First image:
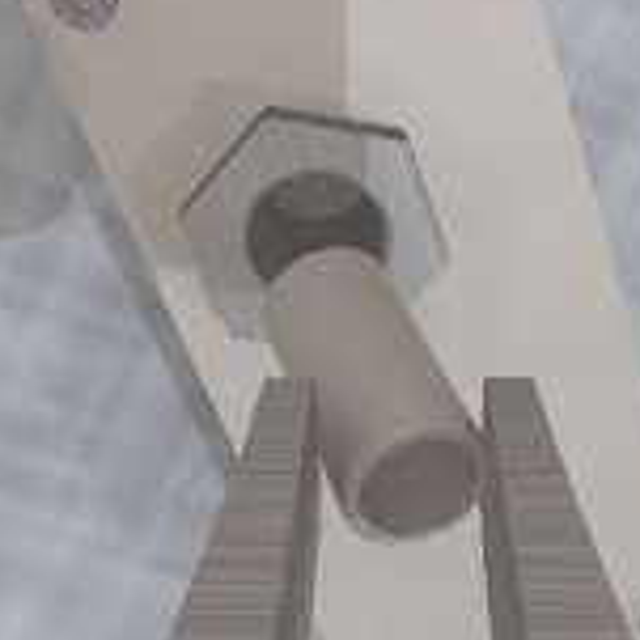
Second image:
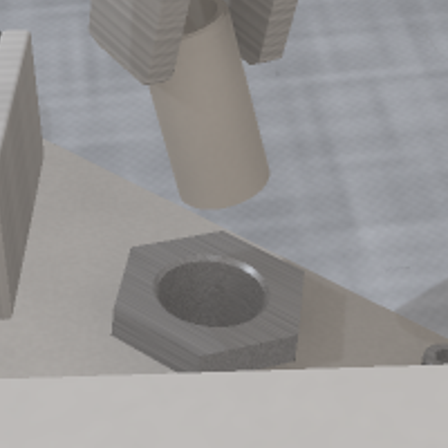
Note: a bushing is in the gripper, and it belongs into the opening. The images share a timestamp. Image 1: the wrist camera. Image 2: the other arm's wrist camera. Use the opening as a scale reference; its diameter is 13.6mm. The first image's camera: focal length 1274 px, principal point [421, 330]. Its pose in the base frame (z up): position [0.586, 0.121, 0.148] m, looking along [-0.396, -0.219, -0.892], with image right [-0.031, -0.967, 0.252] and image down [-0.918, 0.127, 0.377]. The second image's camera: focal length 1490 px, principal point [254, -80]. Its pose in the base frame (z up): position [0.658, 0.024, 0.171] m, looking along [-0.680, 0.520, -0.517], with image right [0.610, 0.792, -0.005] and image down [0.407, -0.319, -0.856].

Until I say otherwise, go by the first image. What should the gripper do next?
Tilt the bushing's back end 15.2° to the left and 10.4° nearer to the camera, pivoting on its tip. Shift the bushing 1 mm to the left and 1 mm further from the camera. Then slide it straight in.
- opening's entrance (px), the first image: [316, 243]
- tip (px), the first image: [328, 305]
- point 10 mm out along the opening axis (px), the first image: [316, 286]
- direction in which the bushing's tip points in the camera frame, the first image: [-0.33, -0.57, 0.75]
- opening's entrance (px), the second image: [211, 289]
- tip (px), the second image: [224, 181]
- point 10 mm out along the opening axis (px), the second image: [219, 222]
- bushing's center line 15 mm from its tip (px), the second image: [195, 75]
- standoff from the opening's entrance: 17 mm
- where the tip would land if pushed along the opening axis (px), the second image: [211, 297]
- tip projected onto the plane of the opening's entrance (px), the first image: [326, 229]
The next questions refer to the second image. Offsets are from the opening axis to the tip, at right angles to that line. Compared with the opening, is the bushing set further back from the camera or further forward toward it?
Further forward
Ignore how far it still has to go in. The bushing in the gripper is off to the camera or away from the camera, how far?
To the camera, 2 mm.
